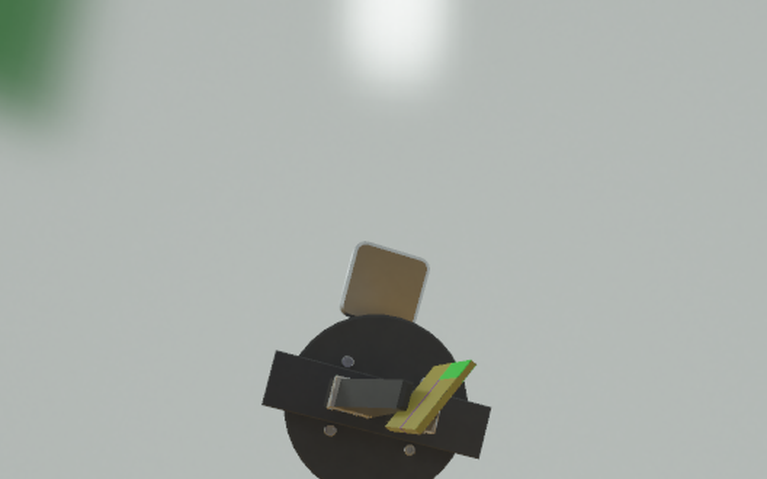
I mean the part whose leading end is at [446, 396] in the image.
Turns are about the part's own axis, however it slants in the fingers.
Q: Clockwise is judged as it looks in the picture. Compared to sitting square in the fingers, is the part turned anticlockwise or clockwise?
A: clockwise
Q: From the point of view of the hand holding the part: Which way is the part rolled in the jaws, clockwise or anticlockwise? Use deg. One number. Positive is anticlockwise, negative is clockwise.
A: +26
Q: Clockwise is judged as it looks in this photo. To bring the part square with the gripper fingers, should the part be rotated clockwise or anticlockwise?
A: anticlockwise
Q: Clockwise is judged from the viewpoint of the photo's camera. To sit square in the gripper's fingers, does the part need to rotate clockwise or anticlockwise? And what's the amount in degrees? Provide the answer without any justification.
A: 26° anticlockwise
